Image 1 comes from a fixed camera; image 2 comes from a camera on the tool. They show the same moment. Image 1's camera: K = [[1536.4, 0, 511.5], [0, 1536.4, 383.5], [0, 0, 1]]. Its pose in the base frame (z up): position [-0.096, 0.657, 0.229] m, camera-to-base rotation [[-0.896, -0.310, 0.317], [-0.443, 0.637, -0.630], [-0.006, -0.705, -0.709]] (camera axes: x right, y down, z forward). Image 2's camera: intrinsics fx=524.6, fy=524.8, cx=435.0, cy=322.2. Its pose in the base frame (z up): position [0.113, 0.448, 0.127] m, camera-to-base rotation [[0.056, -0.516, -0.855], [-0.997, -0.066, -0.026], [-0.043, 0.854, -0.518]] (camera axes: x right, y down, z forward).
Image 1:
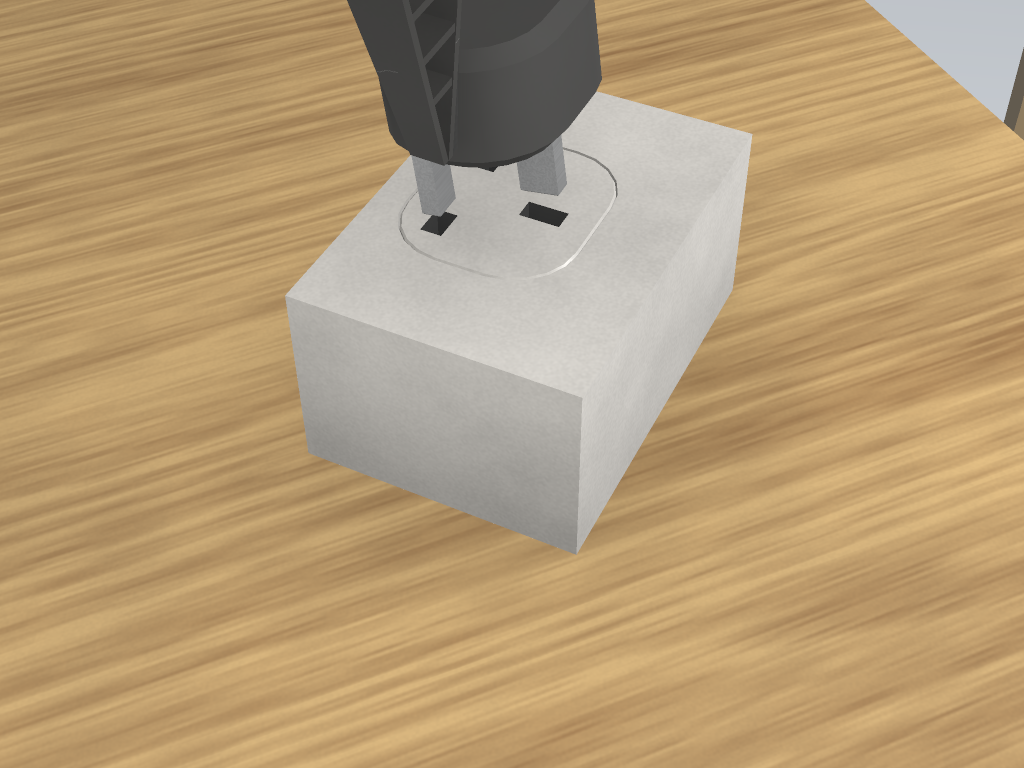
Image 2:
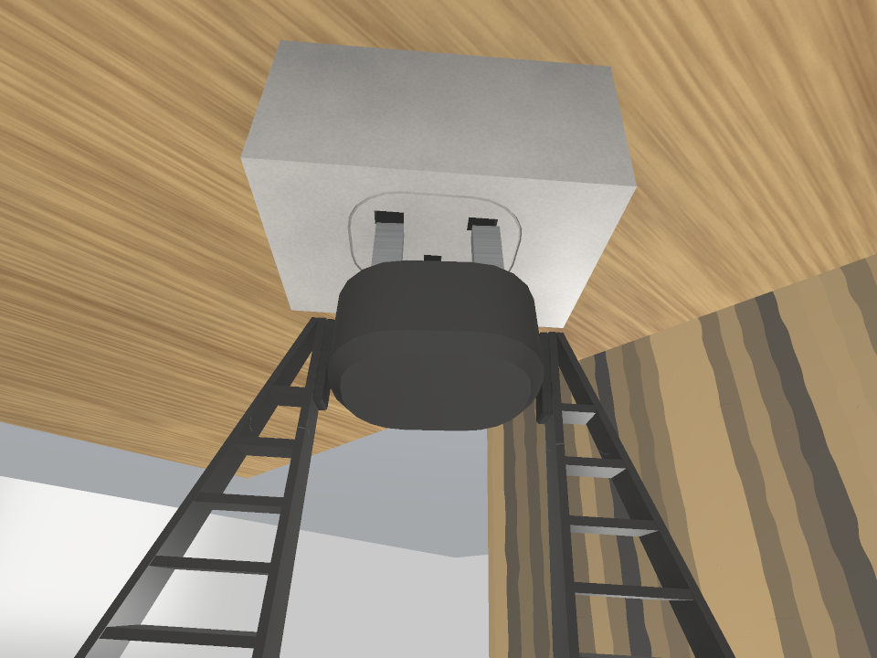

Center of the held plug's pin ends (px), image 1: [508, 183]
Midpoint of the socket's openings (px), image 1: [508, 203]
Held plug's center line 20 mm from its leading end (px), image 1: [495, 92]
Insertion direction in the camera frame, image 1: [0.01, 0.71, 0.71]
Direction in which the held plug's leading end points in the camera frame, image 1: [0.12, 0.76, 0.64]
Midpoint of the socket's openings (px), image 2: [433, 247]
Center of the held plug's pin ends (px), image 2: [436, 259]
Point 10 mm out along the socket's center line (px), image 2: [431, 279]
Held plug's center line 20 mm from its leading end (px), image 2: [435, 322]
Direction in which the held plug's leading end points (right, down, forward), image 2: [0.01, -0.77, 0.63]
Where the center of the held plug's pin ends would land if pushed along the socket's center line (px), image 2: [437, 246]
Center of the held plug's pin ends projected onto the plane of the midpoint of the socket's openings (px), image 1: [508, 200]
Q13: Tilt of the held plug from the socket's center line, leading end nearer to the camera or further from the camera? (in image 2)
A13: Further
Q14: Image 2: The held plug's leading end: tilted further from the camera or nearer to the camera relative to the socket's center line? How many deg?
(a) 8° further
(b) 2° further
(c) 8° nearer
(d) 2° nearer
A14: a
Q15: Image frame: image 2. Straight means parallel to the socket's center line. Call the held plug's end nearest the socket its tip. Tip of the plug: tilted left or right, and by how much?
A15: Left by 2°
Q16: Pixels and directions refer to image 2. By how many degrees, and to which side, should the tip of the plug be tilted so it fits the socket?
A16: 2° to the right
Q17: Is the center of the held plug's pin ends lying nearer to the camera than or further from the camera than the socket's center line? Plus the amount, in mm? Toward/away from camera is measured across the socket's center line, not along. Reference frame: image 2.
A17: 0.4 mm nearer
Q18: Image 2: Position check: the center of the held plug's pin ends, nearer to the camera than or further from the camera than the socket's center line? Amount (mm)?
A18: 0.4 mm nearer
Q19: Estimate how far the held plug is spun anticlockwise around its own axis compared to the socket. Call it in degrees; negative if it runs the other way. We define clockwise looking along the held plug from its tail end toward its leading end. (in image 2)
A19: 2
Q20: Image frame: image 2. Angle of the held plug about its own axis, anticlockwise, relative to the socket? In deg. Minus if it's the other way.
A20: 2
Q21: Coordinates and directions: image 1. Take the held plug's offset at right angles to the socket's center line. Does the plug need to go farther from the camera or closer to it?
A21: Closer to the camera, by 1.0 mm.
